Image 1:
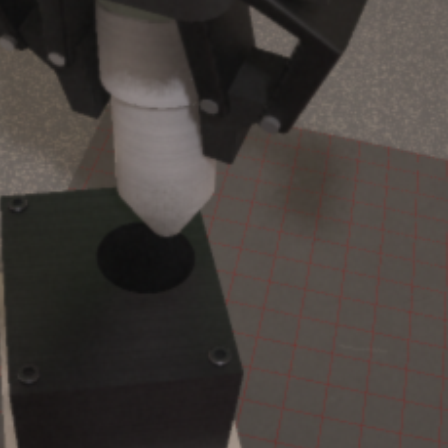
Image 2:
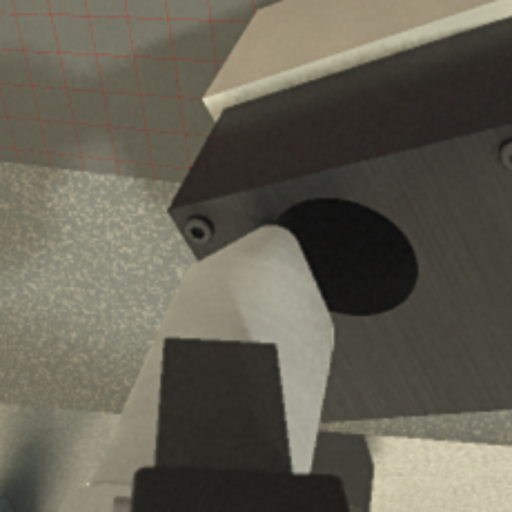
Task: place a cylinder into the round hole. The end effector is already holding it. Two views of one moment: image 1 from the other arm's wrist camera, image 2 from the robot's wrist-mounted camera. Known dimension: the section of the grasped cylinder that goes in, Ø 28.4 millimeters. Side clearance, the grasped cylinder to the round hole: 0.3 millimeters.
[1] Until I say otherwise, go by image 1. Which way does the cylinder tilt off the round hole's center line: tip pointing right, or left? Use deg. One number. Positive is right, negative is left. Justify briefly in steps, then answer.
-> Tip at [166, 226]
50 mm back along its center line: [164, 86]
If it were straight, that would be at [176, 89]
The difference has a component of 12.4 px left
At about 3.81 px/mm, that's 12.4 / 3.81 = 3.3 mm
Its rear end leans asin(3.3 / 50) = 4° that way, so its tip points right
Answer: 4

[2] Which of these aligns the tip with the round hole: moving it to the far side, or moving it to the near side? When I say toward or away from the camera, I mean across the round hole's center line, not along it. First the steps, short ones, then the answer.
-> Image 1: tip at [166, 226], round hole at [145, 256]
Image 2: tip at [276, 242], round hole at [340, 258]
Let g be the gap along the axis, d the offset away from image 1's camera, and s the offset to the right in image 1
s ≈ 5.7 mm
In image 1 it looks 9.3 mm out along the axis: 0.69 g + 0.73 d - 0.01 s = 9.3
In image 2 it looks -12.7 mm across the axis (right is positive): -0.92 d - 0.38 s = -12.7
Solving: g = 1.4 mm, d = 11.4 mm
Answer: Near side

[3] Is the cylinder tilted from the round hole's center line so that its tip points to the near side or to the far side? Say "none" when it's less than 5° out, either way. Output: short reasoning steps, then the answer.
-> Tip at [166, 226]
50 mm back along its center line: [164, 86]
If it were straight, that would be at [176, 89]
The difference has a component of 3.1 px to the far side
At about 2.2 px/mm, that's 3.1 / 2.2 = 1.4 mm
Its rear end leans asin(1.4 / 50) = 2° that way, so its tip points to the near side
Answer: none
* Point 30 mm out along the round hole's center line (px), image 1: [149, 178]
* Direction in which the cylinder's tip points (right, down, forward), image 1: [0.05, 0.71, 0.70]
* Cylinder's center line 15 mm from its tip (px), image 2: [256, 306]
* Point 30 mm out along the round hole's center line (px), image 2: [313, 400]
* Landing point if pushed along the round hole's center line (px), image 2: [278, 236]
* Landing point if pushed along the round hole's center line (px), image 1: [166, 230]
